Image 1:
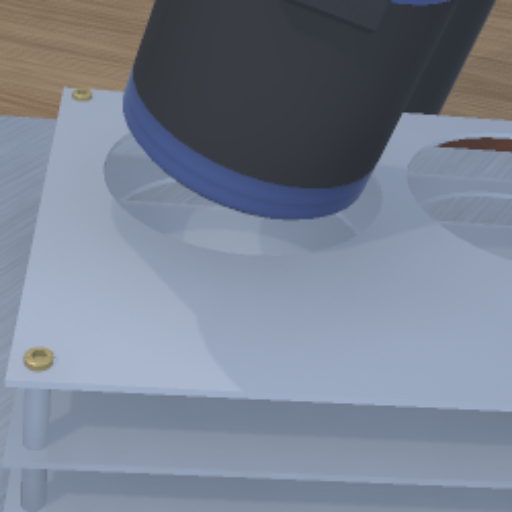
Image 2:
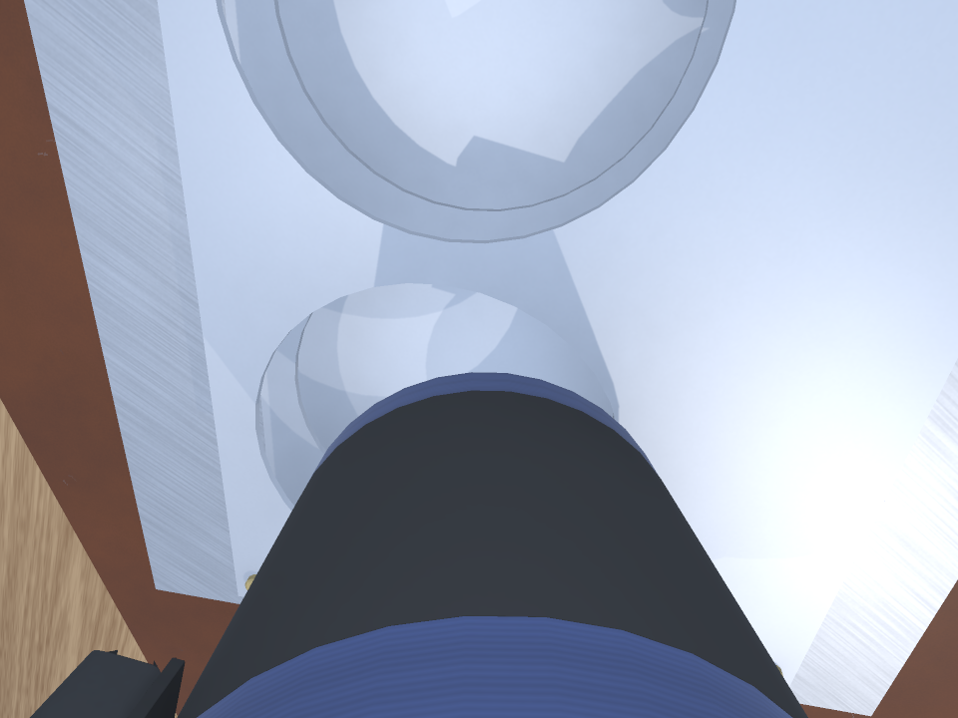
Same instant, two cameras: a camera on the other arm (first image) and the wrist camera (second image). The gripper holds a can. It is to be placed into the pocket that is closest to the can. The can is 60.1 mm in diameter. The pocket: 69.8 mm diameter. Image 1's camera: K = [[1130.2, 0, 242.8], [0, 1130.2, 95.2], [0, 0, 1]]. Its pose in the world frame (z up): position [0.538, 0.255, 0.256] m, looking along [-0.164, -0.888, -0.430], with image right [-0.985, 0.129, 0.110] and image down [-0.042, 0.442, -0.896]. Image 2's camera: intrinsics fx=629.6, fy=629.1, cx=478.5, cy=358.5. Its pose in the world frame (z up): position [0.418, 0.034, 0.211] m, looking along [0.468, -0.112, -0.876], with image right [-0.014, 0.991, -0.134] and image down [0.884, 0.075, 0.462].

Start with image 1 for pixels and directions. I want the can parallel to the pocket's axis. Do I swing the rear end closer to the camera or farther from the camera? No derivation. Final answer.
Farther
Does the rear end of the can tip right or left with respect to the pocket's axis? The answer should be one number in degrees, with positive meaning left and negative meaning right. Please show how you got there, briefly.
Leading end at (244, 139)
30 mm back along its center line: (289, 32)
If it were straight, that would be at (259, 20)
The difference has a component of 31.1 px right
At about 4.53 px/mm, that's 31.1 / 4.53 = 6.9 mm
Its rear end leans asin(6.9 / 30) = 13° that way, so its leading end points left
=> -13
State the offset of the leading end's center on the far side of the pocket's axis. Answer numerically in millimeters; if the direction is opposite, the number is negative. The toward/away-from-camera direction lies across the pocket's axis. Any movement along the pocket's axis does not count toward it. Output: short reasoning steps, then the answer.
Image 1: leading end at (244, 139), pocket at (243, 176)
Image 2: leading end at (484, 541), pocket at (432, 456)
Let g be the gap along the axis, d the offset away from image 1's camera, and s the offset to the right in image 1
s ≈ -1.0 mm
In image 1 it looks 8.6 mm out along the axis: 0.87 g + 0.49 d = 8.6
In image 2 it looks 12.5 mm across the axis (right is positive): -1.0 d - 0.09 s = 12.5
Solving: g = 16.9 mm, d = -12.4 mm
=> -12.4
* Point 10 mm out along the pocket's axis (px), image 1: (248, 141)
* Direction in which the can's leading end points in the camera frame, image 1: [-0.33, 0.80, 0.50]
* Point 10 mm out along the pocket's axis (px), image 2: (421, 490)
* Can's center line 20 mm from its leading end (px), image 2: (486, 622)
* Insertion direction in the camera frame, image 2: [0.13, -0.46, 0.88]
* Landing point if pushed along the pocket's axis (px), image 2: (495, 477)
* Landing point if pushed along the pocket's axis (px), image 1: (236, 201)
